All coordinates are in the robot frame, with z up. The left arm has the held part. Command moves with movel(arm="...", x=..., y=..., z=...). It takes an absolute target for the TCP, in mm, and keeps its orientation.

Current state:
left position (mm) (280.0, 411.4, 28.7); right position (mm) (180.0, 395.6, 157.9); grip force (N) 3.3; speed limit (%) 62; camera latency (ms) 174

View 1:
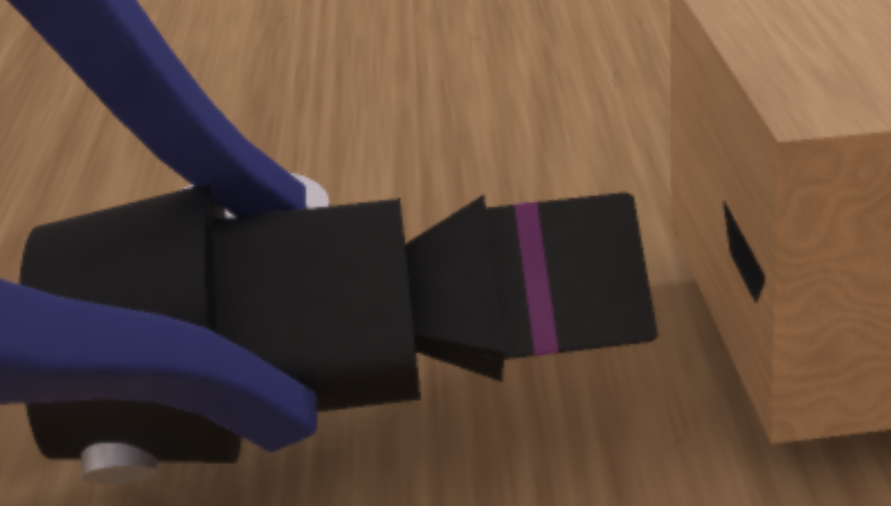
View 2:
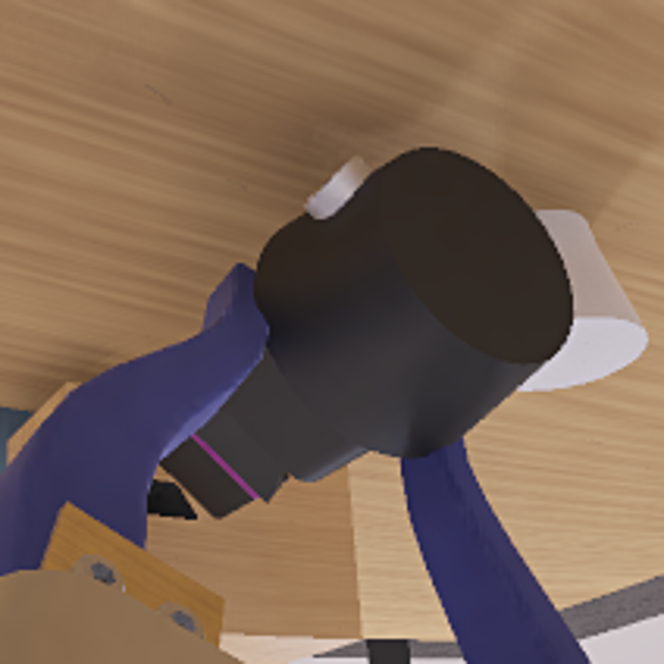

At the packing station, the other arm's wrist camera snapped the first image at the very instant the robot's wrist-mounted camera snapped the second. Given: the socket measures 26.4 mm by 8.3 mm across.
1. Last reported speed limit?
62%
